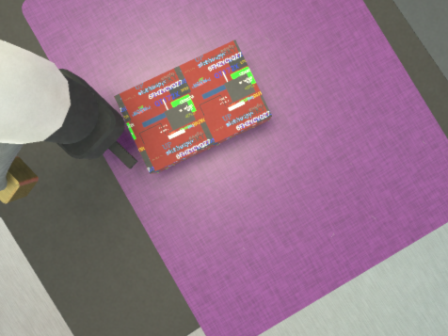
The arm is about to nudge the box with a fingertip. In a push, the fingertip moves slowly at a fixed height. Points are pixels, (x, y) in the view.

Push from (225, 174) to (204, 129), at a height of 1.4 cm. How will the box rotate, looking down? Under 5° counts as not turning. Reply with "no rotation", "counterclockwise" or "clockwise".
no rotation

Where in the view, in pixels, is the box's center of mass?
(194, 108)

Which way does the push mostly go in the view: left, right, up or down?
up
